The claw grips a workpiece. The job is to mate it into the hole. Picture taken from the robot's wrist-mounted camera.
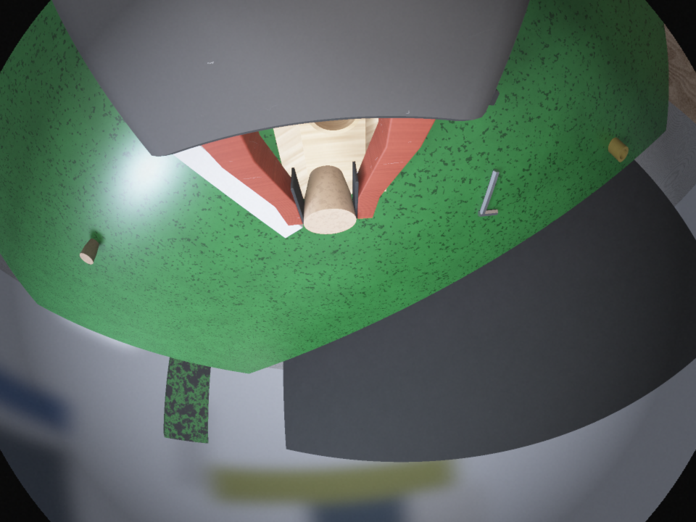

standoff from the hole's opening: 10 mm
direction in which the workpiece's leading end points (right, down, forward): [-0.11, -0.94, 0.32]
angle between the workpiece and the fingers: 92°

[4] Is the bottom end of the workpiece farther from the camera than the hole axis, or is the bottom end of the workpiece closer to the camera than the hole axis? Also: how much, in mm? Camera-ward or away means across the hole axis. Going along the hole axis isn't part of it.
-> farther, 35 mm

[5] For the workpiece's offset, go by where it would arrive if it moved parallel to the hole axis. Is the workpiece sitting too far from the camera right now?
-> Yes
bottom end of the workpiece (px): (326, 176)

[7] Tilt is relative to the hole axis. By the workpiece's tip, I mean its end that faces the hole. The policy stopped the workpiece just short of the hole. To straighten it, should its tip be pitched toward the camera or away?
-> Its tip should be pitched away from the camera.

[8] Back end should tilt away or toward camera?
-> toward
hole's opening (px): (333, 108)
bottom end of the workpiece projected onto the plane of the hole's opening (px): (325, 166)
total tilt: 17°
